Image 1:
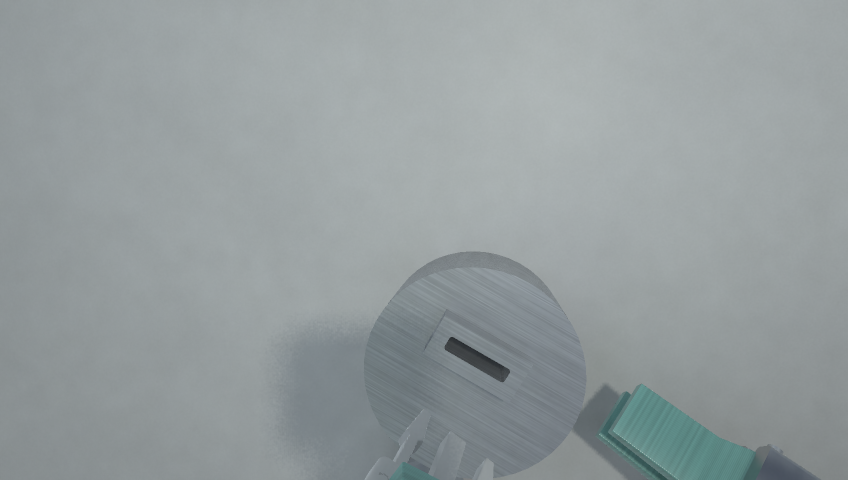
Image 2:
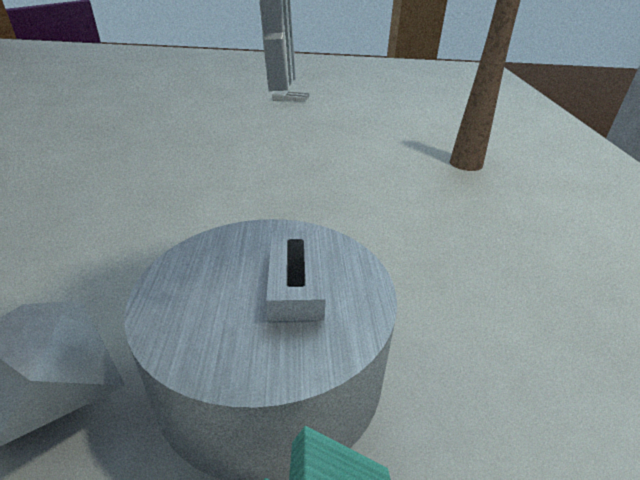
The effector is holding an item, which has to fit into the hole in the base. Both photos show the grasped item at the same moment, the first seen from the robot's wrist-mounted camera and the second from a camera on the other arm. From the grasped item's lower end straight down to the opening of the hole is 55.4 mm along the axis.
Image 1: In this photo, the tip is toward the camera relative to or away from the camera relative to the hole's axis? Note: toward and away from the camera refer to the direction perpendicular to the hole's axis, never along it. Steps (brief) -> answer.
Image 1: tip at [453, 442], hole at [477, 359]
Image 2: tip at [283, 84], hole at [295, 261]
Let g be the gap along the axis, d the offset away from image 1's camera, and s the offset to the right in image 1
s ≈ -5.4 mm
In image 1 it looks 21.0 mm out along the axis: 0.37 g + 0.93 d + 0.04 s = 21.0
In image 2 it looks 46.6 mm out along the axis: 0.79 g - 0.27 d - 0.55 s = 46.6
Solving: g = 55.5 mm, d = 0.7 mm
Answer: away
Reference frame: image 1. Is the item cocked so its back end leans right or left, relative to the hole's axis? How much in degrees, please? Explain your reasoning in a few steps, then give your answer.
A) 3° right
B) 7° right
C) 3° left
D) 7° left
Tip at [453, 442]
10 mm back along its center line: [445, 465]
If it were straight, that would be at [450, 466]
The difference has a component of 5.7 px left
At about 4.23 px/mm, that's 5.7 / 4.23 = 1.3 mm
Its back end leans asin(1.3 / 10) = 7° that way, so its tip points right
Answer: D
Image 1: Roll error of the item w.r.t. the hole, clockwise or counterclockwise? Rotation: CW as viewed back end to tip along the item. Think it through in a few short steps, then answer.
Across its tip, its midline runs from [418, 415] to [489, 470]
Matched to the hole, that would run from [417, 417] to [491, 467]
So it's rolled about 5° clockwise
Answer: clockwise
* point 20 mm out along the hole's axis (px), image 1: [476, 382]
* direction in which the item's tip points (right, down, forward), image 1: [0.25, -0.13, 0.96]
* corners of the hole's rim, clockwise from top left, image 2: [287, 239], [303, 239], [305, 286], [286, 287]
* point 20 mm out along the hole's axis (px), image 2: [295, 209]
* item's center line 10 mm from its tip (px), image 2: [279, 42]
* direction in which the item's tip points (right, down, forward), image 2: [0.05, 0.88, 0.47]
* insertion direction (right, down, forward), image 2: [-0.03, 0.82, 0.57]
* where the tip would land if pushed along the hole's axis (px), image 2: [287, 253]
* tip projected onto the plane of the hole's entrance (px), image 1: [462, 359]
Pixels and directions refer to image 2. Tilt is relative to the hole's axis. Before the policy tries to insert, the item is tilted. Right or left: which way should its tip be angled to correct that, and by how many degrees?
Left, 4 degrees
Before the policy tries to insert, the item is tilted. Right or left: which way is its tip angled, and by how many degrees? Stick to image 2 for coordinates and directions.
Right, 4 degrees
